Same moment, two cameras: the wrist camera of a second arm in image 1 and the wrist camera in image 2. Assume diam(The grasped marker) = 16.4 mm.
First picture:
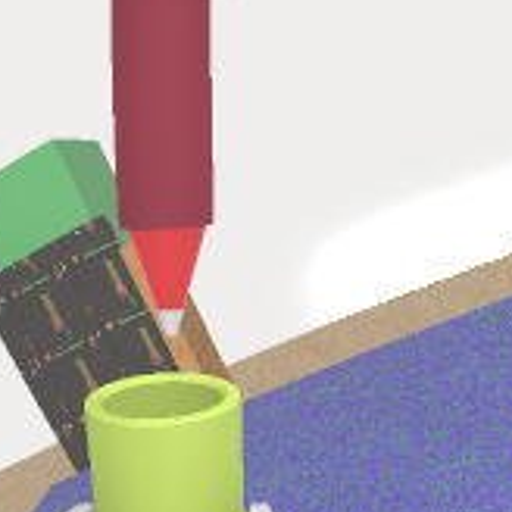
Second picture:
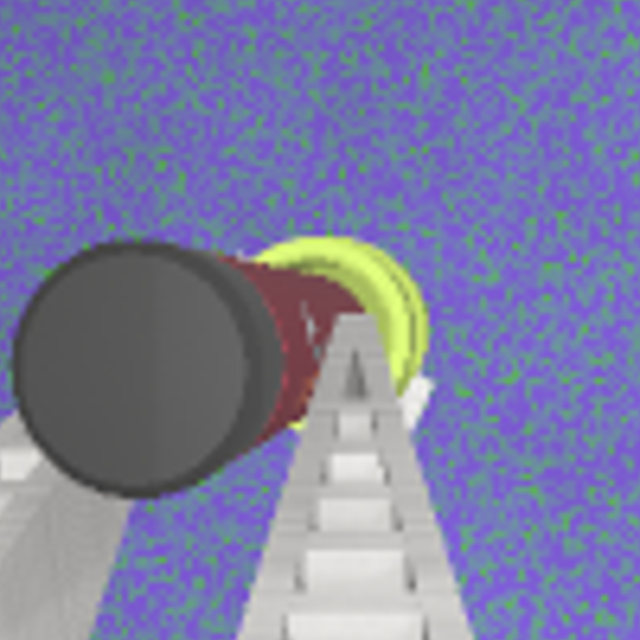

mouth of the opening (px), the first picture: [162, 395]
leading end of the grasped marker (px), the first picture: [171, 335]
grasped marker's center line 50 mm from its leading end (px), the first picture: [161, 51]
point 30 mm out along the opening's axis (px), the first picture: [153, 229]
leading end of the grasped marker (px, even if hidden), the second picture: [323, 336]
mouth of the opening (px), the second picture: [312, 335]
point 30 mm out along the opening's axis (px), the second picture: [288, 339]
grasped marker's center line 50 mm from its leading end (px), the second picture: [274, 344]
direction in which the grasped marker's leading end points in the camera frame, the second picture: [0.00, -0.01, 1.00]
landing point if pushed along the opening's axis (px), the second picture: [330, 334]
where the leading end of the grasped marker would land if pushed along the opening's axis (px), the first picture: [174, 392]

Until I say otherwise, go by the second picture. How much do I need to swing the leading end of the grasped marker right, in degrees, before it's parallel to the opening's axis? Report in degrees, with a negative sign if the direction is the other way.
0

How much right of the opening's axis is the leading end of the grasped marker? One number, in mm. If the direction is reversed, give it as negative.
+3

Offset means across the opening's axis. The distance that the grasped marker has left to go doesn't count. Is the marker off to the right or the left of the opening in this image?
The right
